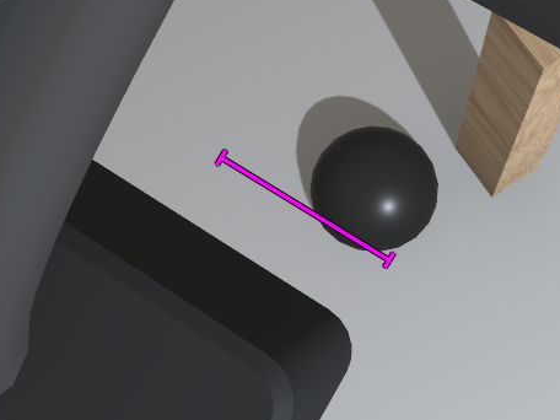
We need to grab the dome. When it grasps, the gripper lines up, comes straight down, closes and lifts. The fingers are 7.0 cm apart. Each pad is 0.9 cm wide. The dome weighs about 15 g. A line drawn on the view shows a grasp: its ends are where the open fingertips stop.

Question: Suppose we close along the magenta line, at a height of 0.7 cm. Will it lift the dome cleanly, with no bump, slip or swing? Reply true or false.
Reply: false
